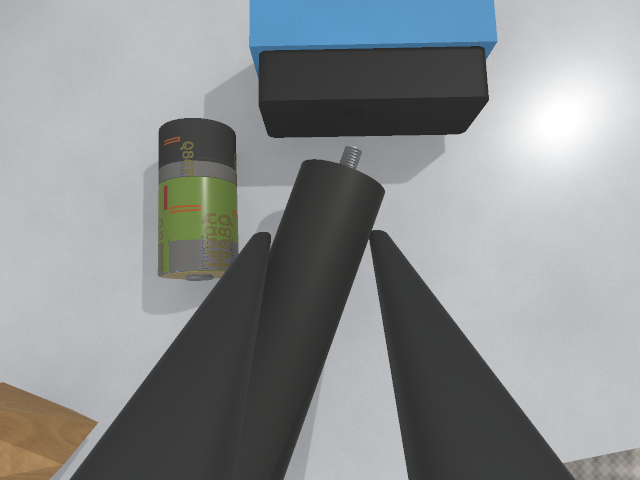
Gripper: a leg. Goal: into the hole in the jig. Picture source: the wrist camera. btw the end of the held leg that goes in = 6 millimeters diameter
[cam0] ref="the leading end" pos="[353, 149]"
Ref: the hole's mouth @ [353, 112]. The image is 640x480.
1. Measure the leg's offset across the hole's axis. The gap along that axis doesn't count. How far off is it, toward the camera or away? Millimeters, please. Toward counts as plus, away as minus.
-2.2 mm

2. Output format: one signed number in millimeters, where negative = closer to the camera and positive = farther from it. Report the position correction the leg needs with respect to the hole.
-2.2

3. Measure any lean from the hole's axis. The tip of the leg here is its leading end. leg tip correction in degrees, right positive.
-20

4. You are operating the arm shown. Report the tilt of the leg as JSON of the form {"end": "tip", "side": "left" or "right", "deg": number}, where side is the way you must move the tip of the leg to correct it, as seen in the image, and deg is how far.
{"end": "tip", "side": "left", "deg": 20}

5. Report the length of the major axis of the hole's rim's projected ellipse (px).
22 px

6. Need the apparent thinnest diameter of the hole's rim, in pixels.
10 px

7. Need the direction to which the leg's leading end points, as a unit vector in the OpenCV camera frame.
[0.34, -0.93, 0.15]

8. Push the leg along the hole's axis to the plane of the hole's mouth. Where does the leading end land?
[352, 115]
